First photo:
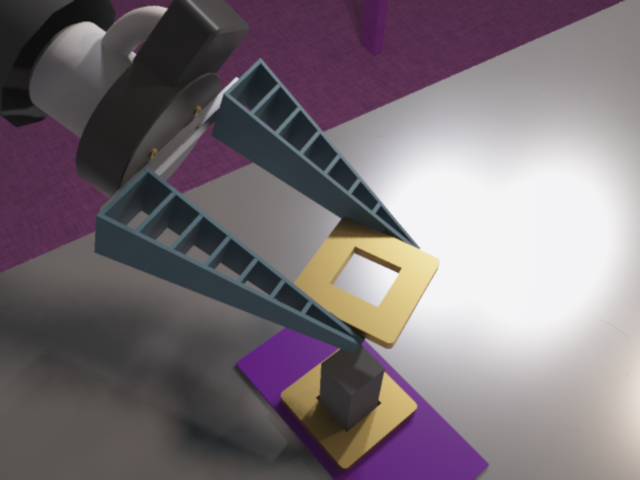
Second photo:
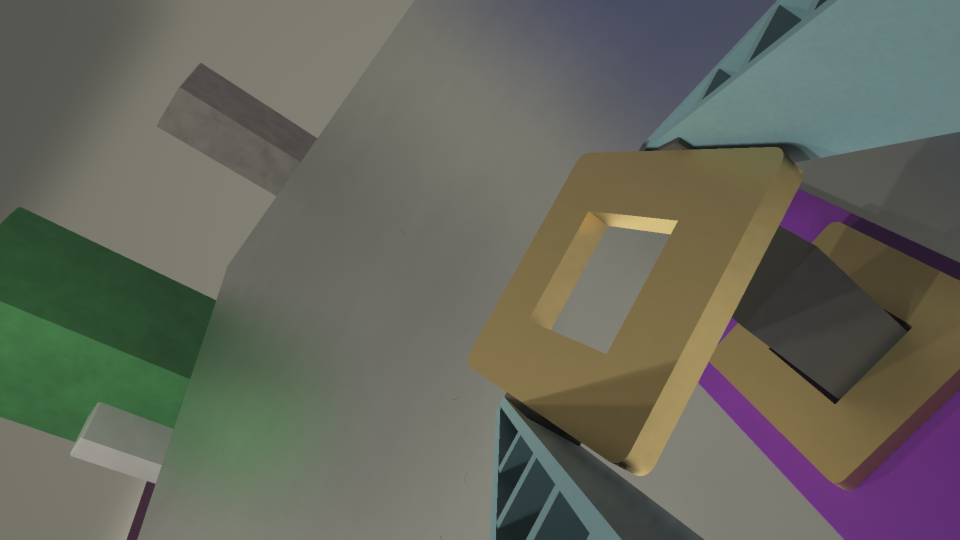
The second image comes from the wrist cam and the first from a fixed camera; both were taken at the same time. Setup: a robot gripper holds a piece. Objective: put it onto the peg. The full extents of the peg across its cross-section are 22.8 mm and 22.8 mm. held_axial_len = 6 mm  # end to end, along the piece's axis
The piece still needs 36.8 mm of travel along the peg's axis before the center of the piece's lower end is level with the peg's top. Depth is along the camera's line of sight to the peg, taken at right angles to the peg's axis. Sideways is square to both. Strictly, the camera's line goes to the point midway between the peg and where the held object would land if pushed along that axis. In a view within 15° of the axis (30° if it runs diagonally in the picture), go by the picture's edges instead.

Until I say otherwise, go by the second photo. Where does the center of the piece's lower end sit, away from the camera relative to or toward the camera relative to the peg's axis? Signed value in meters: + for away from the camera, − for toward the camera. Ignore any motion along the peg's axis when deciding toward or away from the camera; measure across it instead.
-0.0160
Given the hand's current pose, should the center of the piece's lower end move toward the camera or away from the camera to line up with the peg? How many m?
0.0160 m away
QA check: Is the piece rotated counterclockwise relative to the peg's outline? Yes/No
Yes
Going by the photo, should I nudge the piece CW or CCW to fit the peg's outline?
Nudge it 20° CW.
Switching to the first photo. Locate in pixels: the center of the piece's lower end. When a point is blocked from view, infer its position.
[365, 282]
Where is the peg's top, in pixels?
[353, 365]
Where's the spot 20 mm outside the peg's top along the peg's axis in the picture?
[355, 346]
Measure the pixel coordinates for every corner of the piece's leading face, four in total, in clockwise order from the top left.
[343, 222], [439, 266], [390, 351], [287, 299]
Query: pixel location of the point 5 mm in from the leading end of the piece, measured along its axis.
[365, 276]
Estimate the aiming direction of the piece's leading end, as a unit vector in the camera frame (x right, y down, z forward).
[-0.02, 0.62, 0.78]
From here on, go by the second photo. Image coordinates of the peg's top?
[747, 265]
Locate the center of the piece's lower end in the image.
[617, 289]
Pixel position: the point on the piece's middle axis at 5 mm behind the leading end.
[600, 277]
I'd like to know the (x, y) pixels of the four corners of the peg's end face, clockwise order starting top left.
[750, 209], [817, 246], [742, 326], [687, 280]
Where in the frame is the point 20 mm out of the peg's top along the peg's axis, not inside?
[694, 221]
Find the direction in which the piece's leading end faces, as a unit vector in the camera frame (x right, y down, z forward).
[0.76, 0.48, 0.45]
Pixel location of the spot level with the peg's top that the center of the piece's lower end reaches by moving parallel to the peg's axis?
[730, 367]
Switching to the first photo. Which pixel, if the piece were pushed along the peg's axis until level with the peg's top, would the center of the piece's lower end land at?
[360, 322]
